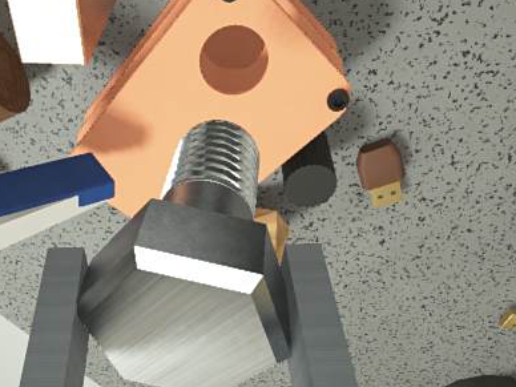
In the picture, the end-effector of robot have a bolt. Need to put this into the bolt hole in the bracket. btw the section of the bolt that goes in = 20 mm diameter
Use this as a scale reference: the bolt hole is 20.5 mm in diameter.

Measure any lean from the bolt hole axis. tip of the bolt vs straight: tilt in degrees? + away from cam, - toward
+4°
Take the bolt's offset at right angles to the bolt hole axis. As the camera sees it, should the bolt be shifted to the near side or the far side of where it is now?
the near side
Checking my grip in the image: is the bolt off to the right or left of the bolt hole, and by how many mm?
Left, 3.5 mm
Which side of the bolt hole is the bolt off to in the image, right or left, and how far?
Left, 3.5 mm
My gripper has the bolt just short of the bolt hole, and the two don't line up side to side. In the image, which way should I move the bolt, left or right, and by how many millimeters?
Right, 3.5 mm
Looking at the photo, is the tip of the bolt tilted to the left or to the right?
To the right.
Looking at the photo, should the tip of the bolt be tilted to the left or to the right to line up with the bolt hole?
To the left.
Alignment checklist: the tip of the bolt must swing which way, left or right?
left
